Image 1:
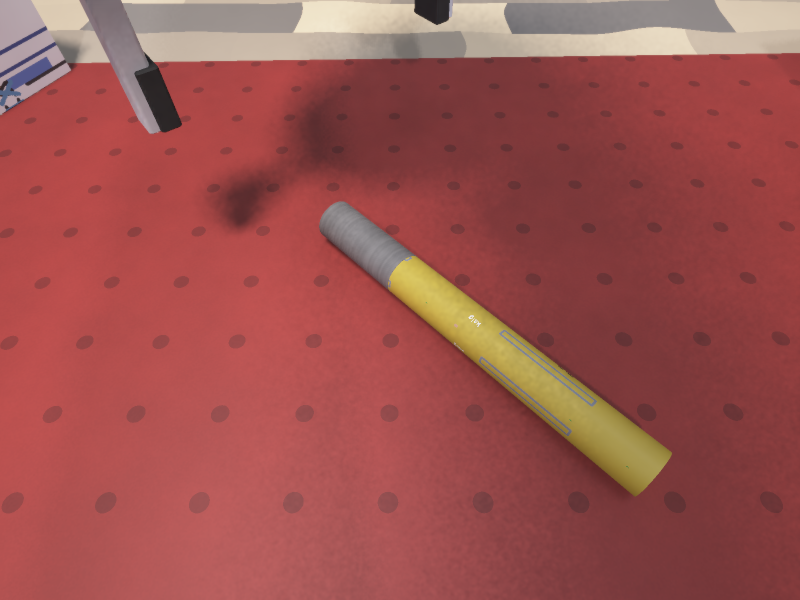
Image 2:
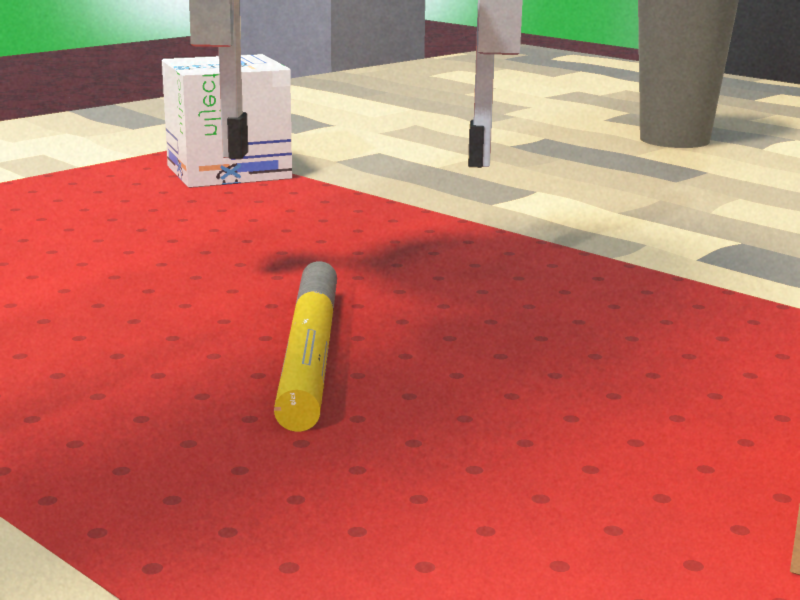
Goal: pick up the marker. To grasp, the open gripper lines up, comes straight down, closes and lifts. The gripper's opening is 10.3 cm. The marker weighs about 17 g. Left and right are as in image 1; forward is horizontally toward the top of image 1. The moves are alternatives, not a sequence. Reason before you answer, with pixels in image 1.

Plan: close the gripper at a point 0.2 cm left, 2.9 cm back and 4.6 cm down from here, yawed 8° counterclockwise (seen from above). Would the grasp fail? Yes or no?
Open fingertips: (207, 288) and (409, 154)
Their height above the table: 1.2 cm
Way in: clear.
The fingers overlap it by 0.4 cm from their tips.
They meet a corner or a slope.
That's too steep for friction to hold.
Answer: Yes

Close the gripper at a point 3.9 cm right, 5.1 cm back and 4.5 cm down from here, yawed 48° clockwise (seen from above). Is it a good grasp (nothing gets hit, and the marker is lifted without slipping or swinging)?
Open fingertips: (289, 236) and (569, 271)
Their height above the table: 1.3 cm
Way in: clear.
The fingers overlap it by 0.3 cm from their tips.
They meet a corner or a slope.
That's too steep for friction to hold.
Answer: No.

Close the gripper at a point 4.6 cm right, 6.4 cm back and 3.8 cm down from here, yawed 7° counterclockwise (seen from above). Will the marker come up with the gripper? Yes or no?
Open fingertips: (329, 364) and (537, 195)
Their height above the table: 2.0 cm
Way in: clear.
Between the pads: nothing. They close 0.4 cm short of it.
Answer: No

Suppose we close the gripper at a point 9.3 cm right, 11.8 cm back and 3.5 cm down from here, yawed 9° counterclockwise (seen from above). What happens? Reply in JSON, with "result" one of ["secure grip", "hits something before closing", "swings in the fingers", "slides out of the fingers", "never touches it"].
Open fingertips: (520, 572) and (712, 300)
Their height above the table: 2.2 cm
Way in: clear.
Between the pads: nothing. They close 0.6 cm short of it.
Answer: {"result": "never touches it"}

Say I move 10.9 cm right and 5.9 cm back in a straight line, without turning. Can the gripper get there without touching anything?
Path of the gripper's tip: (312, 62) to (677, 164)
Height above the table: 5.8 cm to 5.8 cm
Nothing is in the way.
Answer: Yes.
